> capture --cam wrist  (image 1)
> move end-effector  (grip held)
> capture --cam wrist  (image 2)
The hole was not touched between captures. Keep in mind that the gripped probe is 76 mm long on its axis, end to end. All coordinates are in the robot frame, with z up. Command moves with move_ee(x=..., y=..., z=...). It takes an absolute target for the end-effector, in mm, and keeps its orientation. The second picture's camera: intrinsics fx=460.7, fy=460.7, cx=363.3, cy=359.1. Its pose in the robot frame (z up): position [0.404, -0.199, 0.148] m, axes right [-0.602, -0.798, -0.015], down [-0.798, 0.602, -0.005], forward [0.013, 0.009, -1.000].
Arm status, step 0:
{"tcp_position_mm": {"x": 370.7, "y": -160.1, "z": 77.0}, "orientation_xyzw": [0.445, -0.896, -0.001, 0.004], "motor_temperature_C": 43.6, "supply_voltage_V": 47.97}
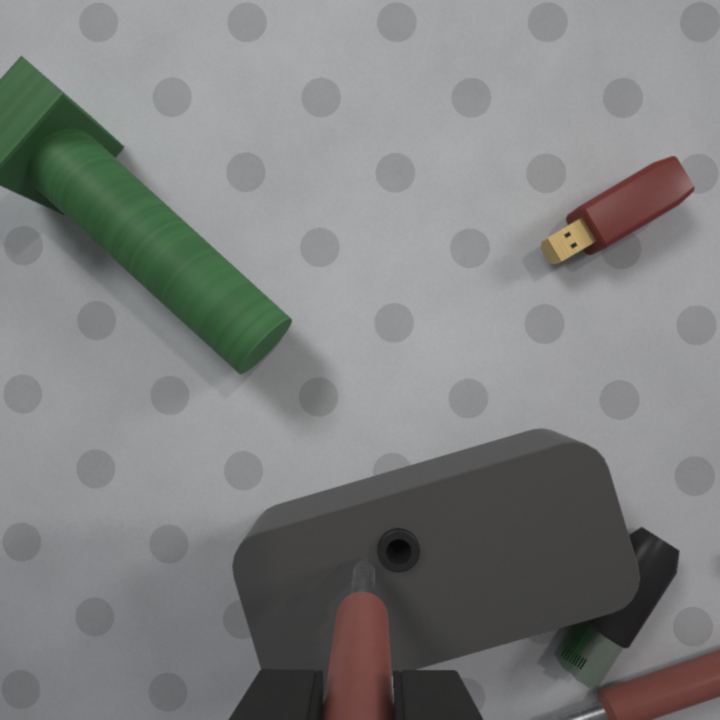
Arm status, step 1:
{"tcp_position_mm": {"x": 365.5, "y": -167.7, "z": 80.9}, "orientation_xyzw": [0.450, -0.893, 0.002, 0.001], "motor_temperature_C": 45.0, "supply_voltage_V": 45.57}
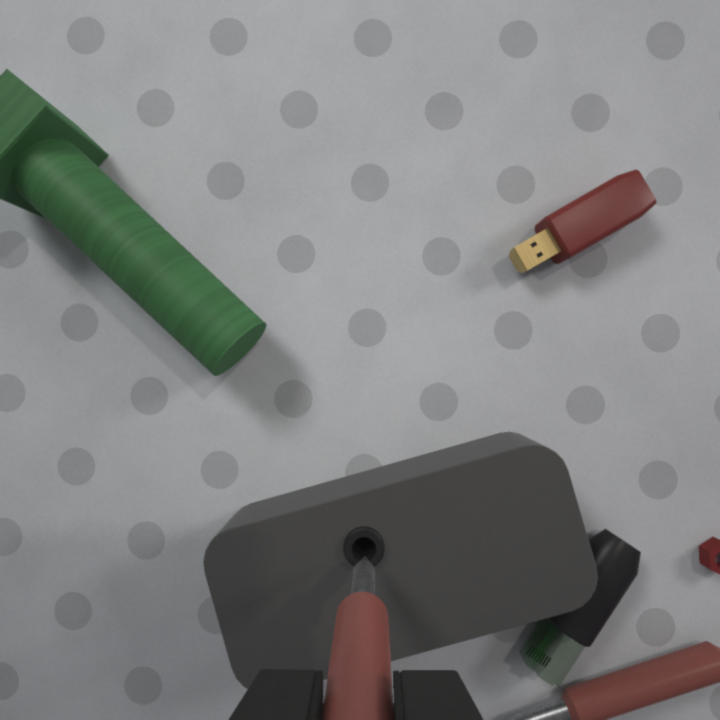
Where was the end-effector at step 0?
{"x": 370.7, "y": -160.1, "z": 77.0}

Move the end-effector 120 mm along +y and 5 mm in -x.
move_ee(x=360.5, y=-47.7, z=80.9)

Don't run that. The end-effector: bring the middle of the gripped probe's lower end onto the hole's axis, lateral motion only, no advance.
move_ee(x=365.7, y=-167.6, z=80.9)
